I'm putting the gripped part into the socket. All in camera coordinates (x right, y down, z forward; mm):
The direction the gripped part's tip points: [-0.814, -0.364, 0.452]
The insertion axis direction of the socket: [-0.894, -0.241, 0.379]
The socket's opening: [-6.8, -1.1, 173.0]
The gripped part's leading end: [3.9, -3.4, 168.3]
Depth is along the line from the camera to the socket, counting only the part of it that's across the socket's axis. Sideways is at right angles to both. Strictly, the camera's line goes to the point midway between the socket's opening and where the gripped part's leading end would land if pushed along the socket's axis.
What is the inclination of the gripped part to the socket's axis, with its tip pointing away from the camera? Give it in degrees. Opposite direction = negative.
5

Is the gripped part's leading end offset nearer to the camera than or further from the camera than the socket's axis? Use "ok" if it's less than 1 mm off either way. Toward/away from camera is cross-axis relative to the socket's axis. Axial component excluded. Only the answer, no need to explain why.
ok

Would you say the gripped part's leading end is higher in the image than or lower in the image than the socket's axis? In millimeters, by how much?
5 mm higher

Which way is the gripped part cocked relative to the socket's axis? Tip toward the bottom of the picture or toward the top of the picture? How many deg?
8° up
